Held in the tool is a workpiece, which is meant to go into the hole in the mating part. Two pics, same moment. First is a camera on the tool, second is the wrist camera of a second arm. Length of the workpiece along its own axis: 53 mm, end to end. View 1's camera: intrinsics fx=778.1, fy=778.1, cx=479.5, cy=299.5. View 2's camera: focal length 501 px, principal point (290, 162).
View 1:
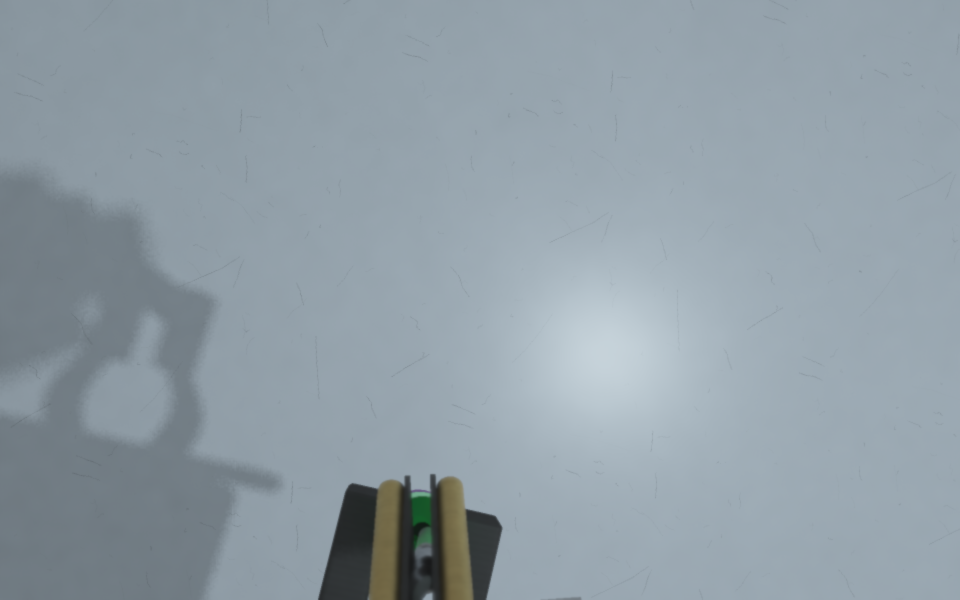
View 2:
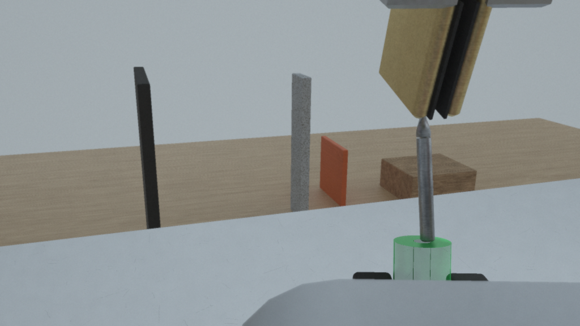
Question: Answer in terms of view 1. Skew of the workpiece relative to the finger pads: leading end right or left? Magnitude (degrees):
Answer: 0 deg
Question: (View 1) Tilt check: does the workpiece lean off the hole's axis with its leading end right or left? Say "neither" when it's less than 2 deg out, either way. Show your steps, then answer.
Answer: Leading end at (427, 536)
50 mm back along its center line: (422, 584)
If it were straight, that would be at (447, 583)
The difference has a component of 25.0 px left
At about 8.64 px/mm, that's 25.0 / 8.64 = 2.9 mm
Its tail end leans asin(2.9 / 50) = 3° that way, so its leading end points right
Final answer: right
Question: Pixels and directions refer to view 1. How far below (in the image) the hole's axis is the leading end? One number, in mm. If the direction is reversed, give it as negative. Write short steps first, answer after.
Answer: Leading end at (427, 536), hole at (422, 533)
Gap along the axis ≈ 0.2 mm
Pushed straight in, it lands at (427, 536)
Its miss has a component of 3.4 px down in the image
Scale that way ≈ 5.81 px/mm
Offset = 3.4 / 5.81 = 0.6 mm
Final answer: 0.6
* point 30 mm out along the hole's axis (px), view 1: (430, 555)
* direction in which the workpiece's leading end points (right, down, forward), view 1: [-0.05, 0.19, 0.98]
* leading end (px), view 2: (427, 240)
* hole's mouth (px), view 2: (422, 241)
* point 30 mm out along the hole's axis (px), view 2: (424, 109)
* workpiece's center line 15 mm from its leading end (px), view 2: (425, 175)
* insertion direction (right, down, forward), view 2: [0.00, 1.00, 0.07]
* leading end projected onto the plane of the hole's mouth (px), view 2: (427, 241)
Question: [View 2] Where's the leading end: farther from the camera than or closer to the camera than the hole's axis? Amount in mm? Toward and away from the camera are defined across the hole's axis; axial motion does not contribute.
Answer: 0.1 mm closer
